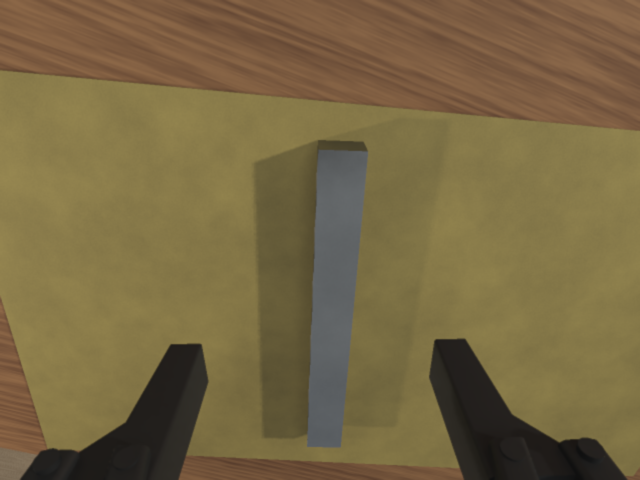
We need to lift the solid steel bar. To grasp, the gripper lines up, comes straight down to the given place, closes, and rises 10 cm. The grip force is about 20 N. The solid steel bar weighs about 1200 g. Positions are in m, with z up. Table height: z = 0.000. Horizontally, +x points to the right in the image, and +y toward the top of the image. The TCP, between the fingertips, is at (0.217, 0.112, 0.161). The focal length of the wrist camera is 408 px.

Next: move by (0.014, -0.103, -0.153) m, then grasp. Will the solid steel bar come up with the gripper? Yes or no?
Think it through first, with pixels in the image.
Open fingertips: (292, 318) and (379, 317)
Their height above the table: 0.007 m
Way in: clear.
The fingers overlap it by 0.016 m from their tips.
Width at the pads: 0.027 m
Once gripped, the pads press on it head-on.
Weight: about 1200 g
Center of mass: (331, 317), 0.004 m horizontally from the middle of where it's gripped
The pads can hold that.
Answer: Yes
